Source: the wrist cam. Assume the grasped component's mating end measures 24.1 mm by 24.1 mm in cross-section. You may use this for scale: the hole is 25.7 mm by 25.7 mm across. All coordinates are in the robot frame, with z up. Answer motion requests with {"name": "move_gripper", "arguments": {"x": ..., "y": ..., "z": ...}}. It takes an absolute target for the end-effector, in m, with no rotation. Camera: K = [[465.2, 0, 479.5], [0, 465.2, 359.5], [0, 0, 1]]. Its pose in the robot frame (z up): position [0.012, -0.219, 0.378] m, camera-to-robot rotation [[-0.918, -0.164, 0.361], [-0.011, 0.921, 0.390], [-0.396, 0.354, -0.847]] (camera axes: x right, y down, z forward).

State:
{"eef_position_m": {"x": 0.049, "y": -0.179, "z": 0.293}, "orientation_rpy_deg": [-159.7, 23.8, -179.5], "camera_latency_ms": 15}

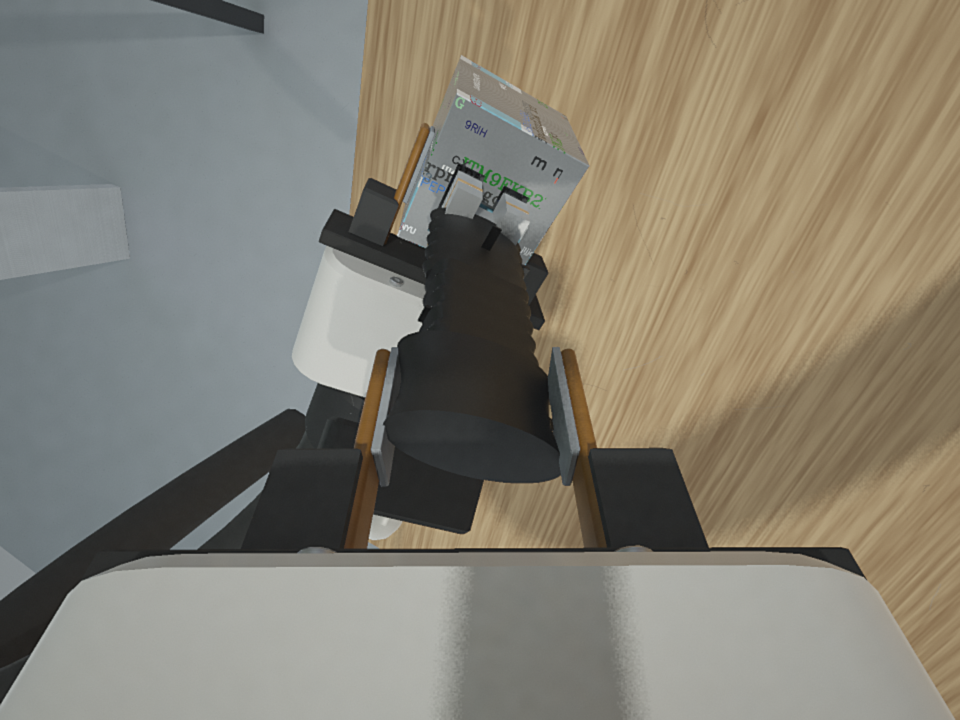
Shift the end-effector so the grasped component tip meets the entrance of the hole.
{"name": "move_gripper", "arguments": {"x": 0.050, "y": -0.180, "z": 0.291}}

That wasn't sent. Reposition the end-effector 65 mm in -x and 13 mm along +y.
{"name": "move_gripper", "arguments": {"x": -0.016, "y": -0.166, "z": 0.293}}
